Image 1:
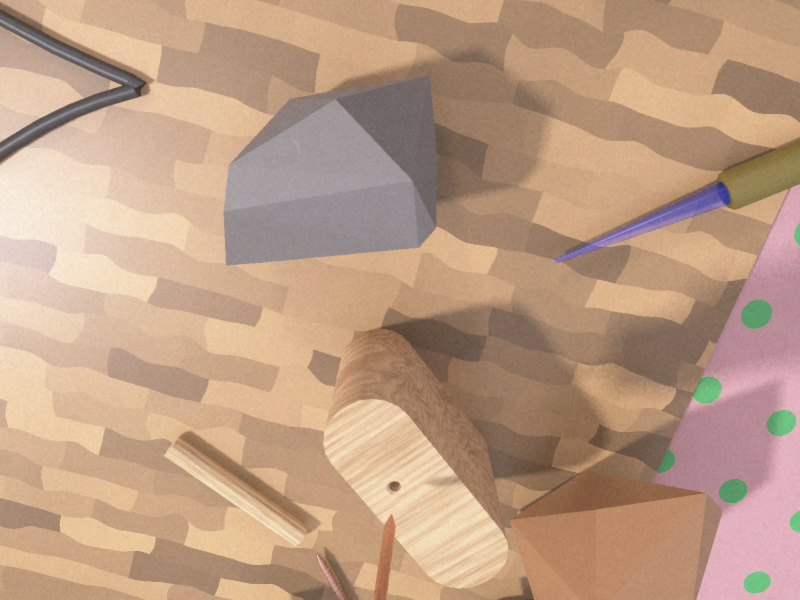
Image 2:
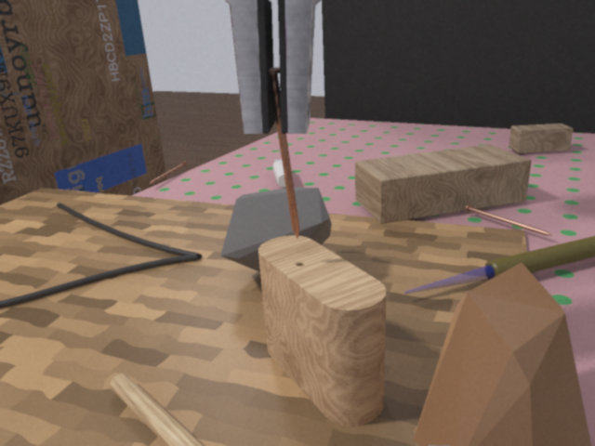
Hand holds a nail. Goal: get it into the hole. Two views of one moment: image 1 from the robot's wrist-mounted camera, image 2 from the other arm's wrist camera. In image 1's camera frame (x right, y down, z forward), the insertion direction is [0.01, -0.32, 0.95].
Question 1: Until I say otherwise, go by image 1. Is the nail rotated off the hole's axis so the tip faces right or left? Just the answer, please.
Right

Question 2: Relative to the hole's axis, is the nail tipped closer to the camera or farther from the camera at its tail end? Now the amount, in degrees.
Farther, 4 degrees

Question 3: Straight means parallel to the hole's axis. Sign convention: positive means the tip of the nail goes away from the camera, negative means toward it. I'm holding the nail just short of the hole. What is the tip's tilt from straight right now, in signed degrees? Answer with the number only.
-4
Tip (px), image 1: [391, 514]
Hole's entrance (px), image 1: [394, 487]
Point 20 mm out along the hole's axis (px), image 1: [393, 542]
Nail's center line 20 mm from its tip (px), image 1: [382, 581]
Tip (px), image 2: [297, 238]
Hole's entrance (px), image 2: [300, 263]
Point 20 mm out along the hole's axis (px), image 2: [297, 210]
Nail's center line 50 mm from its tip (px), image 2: [275, 92]
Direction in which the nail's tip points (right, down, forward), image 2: [0.13, 0.88, 0.45]
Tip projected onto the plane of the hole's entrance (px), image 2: [299, 264]
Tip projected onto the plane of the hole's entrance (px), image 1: [392, 489]

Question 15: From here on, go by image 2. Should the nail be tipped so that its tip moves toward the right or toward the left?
Its tip should move toward the left.
